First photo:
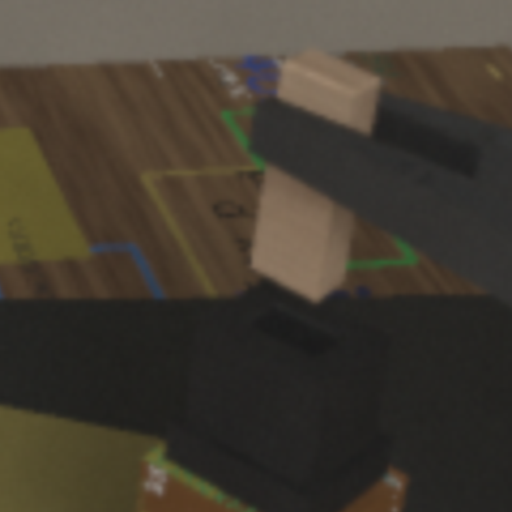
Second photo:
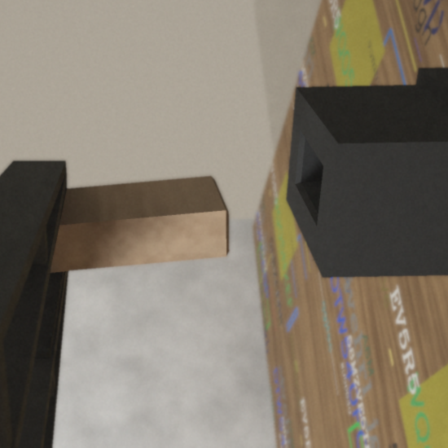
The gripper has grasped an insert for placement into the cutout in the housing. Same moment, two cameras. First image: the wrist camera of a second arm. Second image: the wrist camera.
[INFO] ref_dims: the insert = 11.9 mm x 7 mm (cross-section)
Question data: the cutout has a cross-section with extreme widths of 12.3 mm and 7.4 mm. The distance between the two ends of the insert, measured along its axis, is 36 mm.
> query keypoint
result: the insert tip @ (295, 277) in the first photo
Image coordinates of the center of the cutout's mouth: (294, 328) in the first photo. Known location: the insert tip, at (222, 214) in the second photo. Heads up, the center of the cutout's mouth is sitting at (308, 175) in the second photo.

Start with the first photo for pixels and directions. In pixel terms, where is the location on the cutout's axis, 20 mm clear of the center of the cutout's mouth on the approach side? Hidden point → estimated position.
(310, 215)

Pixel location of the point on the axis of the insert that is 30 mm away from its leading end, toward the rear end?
(325, 104)

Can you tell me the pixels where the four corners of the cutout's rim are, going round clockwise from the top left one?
(248, 321), (275, 304), (341, 336), (314, 354)

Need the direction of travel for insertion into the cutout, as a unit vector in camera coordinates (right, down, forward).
[-0.07, 0.91, 0.41]

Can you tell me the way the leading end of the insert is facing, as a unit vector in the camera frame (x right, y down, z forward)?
[-0.08, 0.87, 0.48]

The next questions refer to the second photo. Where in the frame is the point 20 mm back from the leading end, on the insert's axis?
(81, 226)

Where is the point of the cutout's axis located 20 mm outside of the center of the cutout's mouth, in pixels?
(165, 178)

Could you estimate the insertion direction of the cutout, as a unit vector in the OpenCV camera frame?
[1.00, -0.02, -0.01]

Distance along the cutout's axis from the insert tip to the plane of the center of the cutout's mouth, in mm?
12.1 mm

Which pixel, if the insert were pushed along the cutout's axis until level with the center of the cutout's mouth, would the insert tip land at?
(307, 212)

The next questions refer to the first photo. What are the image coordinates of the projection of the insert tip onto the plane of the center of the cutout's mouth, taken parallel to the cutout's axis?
(286, 345)

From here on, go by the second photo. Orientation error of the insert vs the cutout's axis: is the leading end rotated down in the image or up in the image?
up

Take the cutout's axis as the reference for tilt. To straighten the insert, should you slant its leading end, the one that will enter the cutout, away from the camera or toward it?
toward

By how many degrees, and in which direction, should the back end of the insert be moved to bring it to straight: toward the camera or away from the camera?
1.8°, away from the camera

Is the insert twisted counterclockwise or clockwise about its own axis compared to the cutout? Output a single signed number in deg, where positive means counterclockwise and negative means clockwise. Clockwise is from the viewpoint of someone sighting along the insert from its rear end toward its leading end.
0.8
